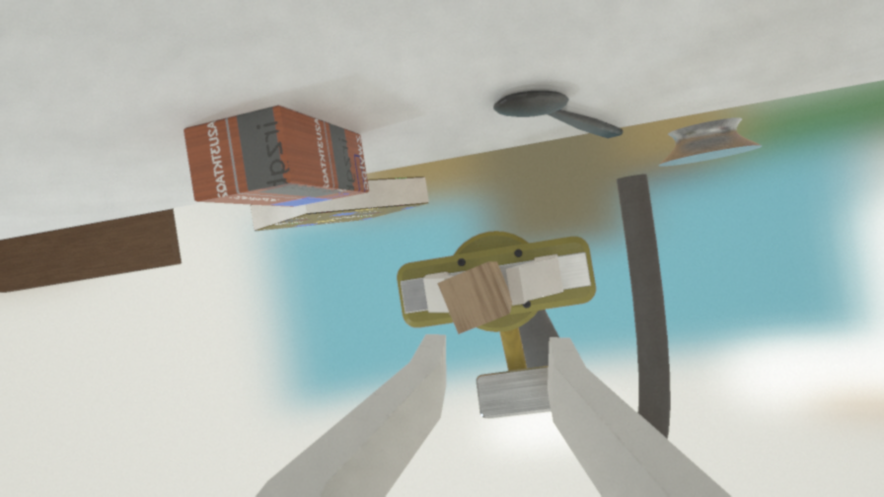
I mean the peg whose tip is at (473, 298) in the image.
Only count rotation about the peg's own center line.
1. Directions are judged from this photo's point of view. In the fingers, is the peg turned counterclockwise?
Yes
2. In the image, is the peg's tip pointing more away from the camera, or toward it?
Toward
